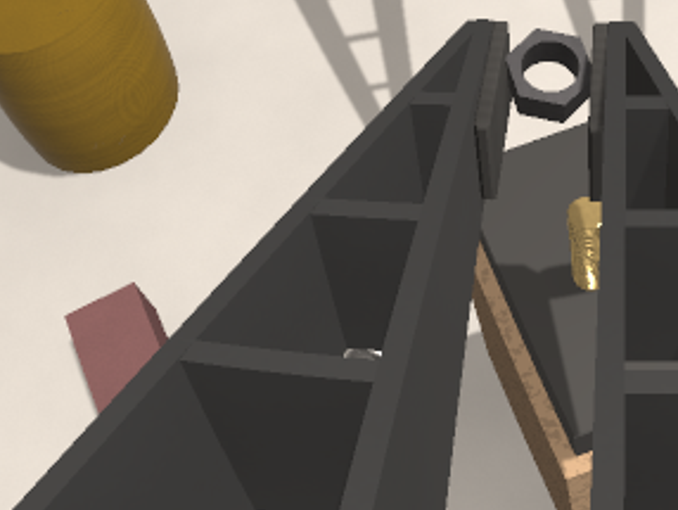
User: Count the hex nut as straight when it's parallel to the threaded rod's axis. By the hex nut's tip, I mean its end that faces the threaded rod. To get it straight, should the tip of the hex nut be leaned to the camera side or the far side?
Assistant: Lean it 11° to the camera side.
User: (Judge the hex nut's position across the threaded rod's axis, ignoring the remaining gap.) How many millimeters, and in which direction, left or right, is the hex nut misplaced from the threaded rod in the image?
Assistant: 4 mm, left
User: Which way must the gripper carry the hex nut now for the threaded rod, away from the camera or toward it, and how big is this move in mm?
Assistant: Toward the camera, 1 mm.
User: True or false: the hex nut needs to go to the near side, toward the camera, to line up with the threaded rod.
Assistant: True
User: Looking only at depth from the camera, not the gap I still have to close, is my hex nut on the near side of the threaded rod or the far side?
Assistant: It's on the far side.
